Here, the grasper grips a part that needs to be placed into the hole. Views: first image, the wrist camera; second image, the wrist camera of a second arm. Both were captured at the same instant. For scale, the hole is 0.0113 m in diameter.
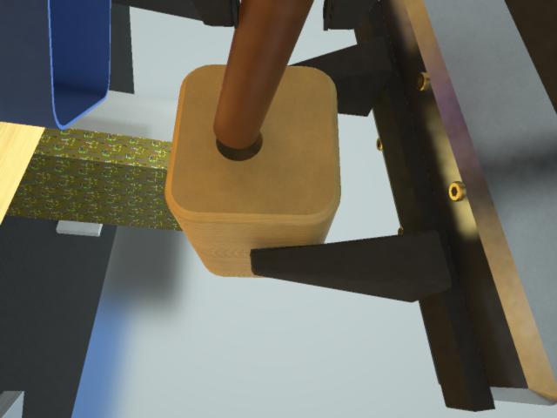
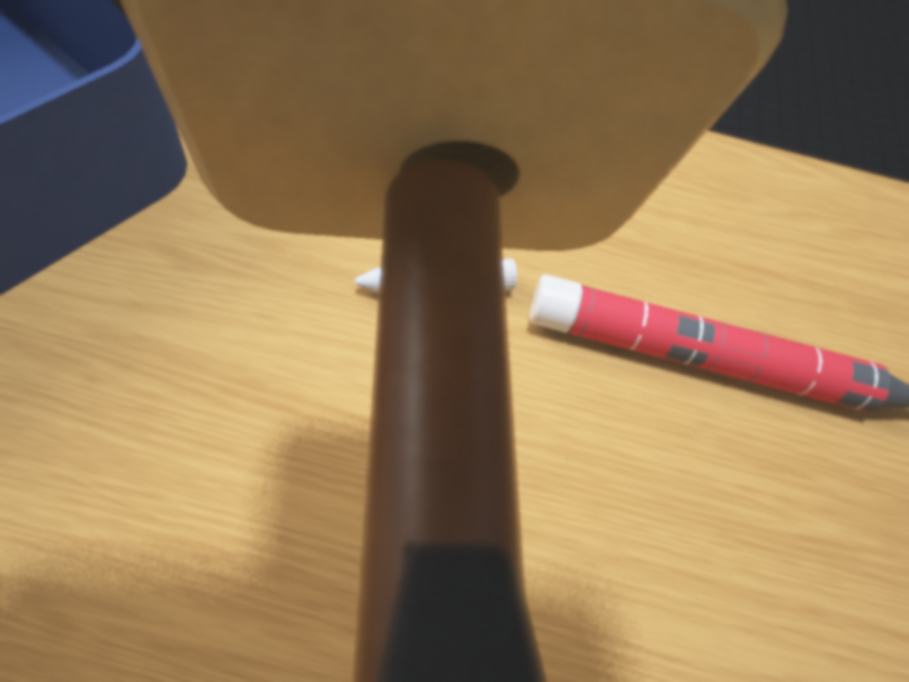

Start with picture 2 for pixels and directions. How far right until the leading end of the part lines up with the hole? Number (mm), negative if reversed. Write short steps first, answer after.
Leading end at (442, 192), hole at (459, 176)
Gap along the axis ≈ 1.2 mm
Pushed straight in, it lands at (442, 181)
Its miss has a component of 16.8 px left
Scale that way ≈ 10.56 px/mm
Offset = 16.8 / 10.56 = 1.6 mm
Answer: 1.6
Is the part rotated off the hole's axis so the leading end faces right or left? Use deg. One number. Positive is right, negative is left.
-1
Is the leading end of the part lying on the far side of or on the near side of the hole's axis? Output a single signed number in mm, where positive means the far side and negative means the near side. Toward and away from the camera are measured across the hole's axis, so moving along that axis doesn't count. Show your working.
Picture 2: leading end at (442, 192), hole at (459, 176)
Picture 1: leading end at (234, 132), hole at (239, 140)
Let g be the gap along the axis, d the offset away from picture 2's camera, and s the offset to the right in picture 2
s ≈ -1.6 mm
In picture 2 it looks 1.5 mm out along the axis: 0.85 g + 0.52 d + 0.01 s = 1.5
In picture 1 it looks -0.9 mm across the axis (right is positive): -1.0 d - 0.05 s = -0.9
Solving: g = 1.2 mm, d = 1.0 mm
Answer: 1.0
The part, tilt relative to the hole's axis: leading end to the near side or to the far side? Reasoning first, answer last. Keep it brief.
If it were straight, the part would be seen about 60° from end-on
It's seen about 45° from end-on
Its back end leans 60 - 45 = 15° to the near side, so its leading end points to the far side
Answer: Far side
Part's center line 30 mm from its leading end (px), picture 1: (265, 34)
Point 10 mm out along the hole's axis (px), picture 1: (235, 115)
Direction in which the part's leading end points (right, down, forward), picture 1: [-0.27, 0.39, 0.88]
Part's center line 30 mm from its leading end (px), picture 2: (442, 503)
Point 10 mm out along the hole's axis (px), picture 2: (458, 274)
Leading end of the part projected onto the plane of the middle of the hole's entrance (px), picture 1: (235, 135)
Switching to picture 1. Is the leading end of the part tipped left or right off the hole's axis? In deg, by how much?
Left, 15°
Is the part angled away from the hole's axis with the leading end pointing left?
Yes
